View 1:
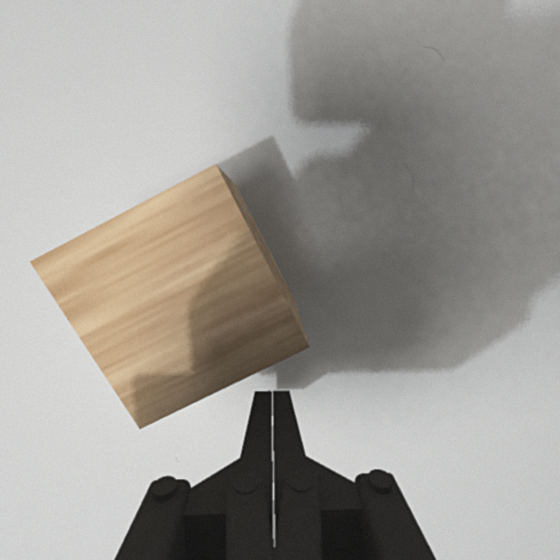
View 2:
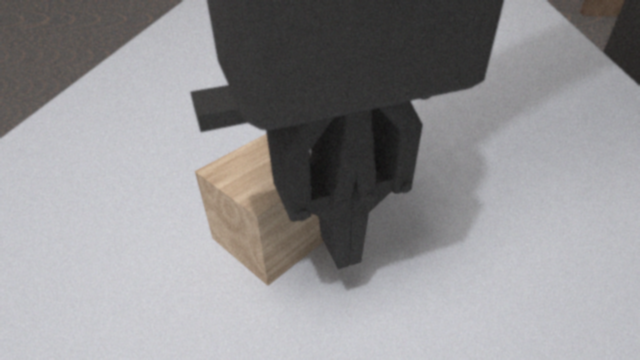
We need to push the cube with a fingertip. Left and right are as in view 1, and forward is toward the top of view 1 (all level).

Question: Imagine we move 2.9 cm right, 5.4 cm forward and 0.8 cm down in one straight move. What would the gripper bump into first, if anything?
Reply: The cube

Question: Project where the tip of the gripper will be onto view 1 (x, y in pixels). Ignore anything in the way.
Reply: (366, 244)

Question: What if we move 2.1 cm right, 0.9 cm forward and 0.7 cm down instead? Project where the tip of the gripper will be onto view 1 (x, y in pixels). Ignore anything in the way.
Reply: (334, 381)

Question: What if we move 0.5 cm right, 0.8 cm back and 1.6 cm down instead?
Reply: (286, 414)

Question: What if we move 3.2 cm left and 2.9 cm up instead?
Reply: (129, 505)

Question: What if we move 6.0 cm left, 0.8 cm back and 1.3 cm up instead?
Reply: (50, 480)

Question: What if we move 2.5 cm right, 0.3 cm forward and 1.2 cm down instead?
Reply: (343, 390)

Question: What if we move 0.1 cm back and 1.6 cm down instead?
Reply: (272, 397)

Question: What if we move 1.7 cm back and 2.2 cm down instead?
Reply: (272, 426)
